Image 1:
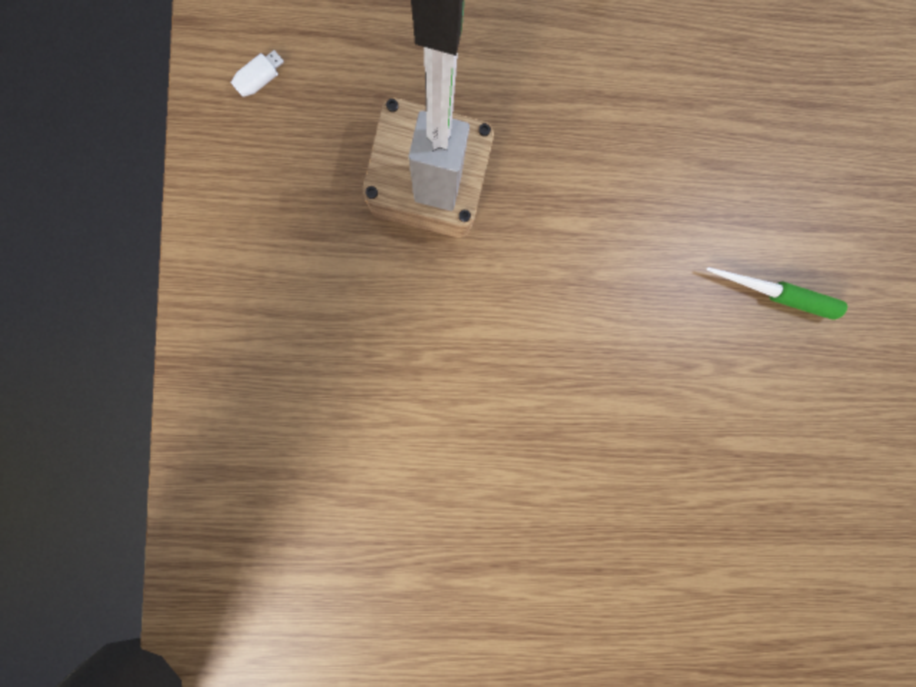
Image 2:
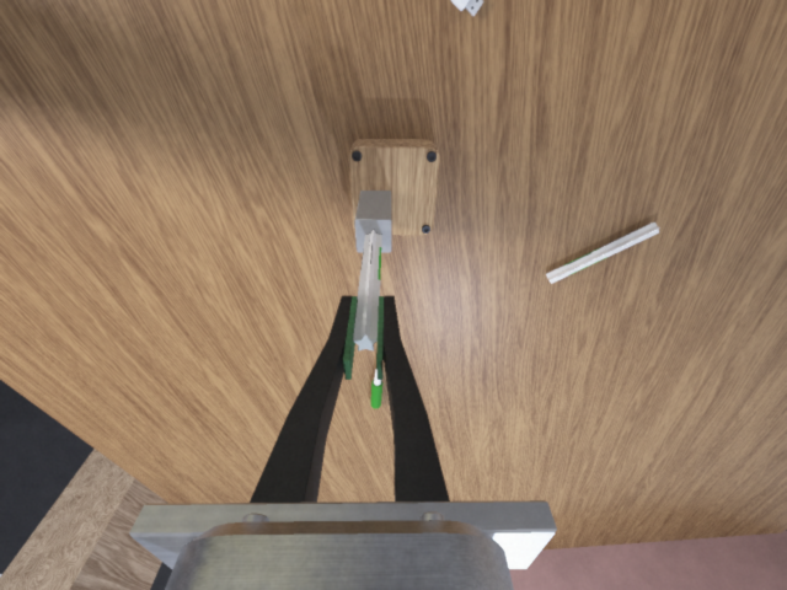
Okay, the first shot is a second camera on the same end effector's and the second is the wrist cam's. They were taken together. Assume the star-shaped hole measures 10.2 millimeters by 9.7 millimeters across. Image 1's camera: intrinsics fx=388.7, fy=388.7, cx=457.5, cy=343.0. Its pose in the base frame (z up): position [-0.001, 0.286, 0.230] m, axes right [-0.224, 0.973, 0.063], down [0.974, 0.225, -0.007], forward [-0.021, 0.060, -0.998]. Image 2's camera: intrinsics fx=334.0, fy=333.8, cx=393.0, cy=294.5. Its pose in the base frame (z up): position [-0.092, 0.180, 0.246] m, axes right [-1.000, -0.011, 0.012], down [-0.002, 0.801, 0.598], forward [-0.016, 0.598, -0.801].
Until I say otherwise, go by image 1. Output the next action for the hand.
It's lined up and straight, so guide it straight in.
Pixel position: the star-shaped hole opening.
(439, 140)
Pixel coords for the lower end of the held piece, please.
(439, 140)
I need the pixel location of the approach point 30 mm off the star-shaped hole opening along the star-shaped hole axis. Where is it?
(440, 93)
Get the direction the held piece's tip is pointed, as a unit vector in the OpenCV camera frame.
[-0.06, 0.01, 1.00]
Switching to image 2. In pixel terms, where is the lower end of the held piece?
(373, 236)
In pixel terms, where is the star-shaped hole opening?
(373, 236)
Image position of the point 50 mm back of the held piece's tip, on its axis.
(369, 286)
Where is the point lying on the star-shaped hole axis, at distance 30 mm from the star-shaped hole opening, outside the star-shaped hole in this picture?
(371, 263)
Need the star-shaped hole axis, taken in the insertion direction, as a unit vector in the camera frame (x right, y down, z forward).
[-0.01, -0.60, 0.80]
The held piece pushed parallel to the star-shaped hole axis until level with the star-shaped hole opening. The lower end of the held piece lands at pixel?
(373, 236)
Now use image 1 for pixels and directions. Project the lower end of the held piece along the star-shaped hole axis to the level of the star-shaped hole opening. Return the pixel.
(439, 140)
